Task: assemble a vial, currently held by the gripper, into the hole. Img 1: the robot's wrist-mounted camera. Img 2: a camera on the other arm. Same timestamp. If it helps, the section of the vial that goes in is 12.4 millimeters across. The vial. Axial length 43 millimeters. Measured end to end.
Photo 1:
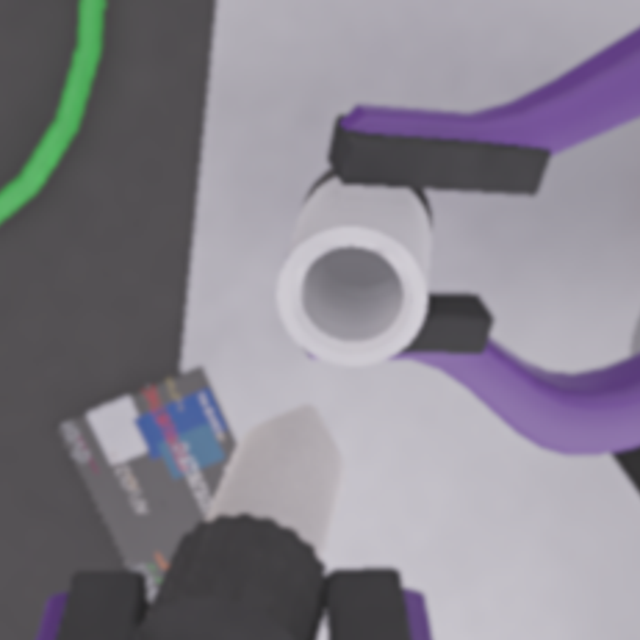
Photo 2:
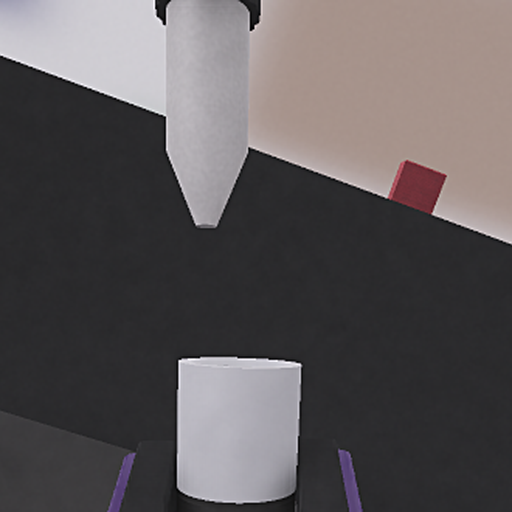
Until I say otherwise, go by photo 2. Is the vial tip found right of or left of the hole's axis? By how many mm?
left, 5.7 mm

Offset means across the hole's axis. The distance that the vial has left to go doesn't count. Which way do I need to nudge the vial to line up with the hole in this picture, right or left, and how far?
Right, 5.7 mm

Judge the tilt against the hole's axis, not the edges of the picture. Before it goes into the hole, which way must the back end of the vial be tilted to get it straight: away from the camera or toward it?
The back end must be tilted 4° toward the camera.

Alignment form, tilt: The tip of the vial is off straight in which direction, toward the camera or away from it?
The tip is off straight by 4° toward the camera.

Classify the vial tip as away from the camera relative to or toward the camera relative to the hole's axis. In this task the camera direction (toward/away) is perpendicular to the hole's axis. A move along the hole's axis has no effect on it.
away

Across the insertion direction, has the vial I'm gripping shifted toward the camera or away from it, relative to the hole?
It has shifted away from the camera.
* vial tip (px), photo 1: (307, 415)
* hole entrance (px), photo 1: (351, 299)
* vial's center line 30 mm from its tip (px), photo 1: (252, 575)
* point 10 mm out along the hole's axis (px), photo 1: (344, 334)
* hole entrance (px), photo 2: (240, 362)
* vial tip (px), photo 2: (206, 226)
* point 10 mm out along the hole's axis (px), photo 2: (241, 297)
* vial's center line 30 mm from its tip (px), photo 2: (208, 18)
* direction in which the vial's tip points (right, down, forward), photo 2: [-0.02, 0.99, 0.11]
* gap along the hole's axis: 20.5 mm
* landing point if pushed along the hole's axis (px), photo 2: (203, 360)
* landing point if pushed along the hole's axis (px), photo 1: (325, 335)

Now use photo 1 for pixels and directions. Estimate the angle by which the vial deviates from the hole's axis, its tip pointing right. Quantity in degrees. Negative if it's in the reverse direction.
4

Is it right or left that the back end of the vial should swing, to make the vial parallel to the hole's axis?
right
